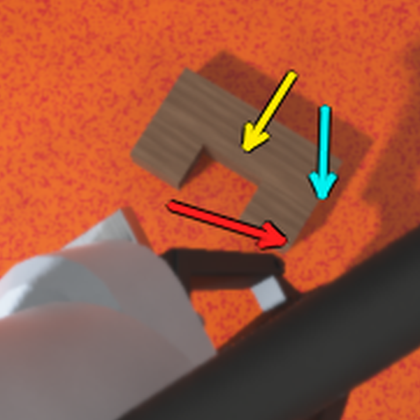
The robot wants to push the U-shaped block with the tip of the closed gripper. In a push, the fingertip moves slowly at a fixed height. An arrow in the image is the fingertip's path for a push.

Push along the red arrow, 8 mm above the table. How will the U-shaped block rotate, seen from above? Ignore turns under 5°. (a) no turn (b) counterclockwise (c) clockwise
b

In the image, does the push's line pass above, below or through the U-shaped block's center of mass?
Below it

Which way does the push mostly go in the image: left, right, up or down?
right

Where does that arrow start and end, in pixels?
From (171, 205) to (281, 240)
